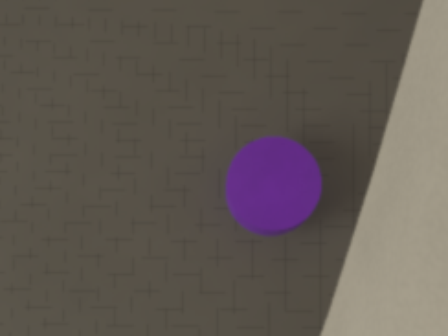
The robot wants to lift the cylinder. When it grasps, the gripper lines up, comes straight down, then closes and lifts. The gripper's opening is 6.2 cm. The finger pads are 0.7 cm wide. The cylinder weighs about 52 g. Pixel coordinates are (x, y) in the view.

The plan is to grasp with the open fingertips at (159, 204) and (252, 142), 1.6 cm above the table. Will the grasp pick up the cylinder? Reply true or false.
false
